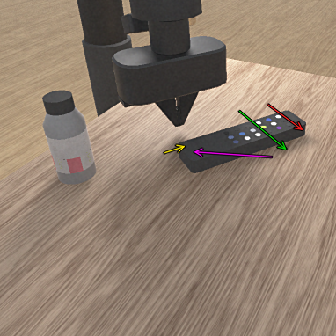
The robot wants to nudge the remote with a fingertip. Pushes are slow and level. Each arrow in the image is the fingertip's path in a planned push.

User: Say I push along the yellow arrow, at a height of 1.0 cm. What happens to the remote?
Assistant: It slides along with almost no turn.
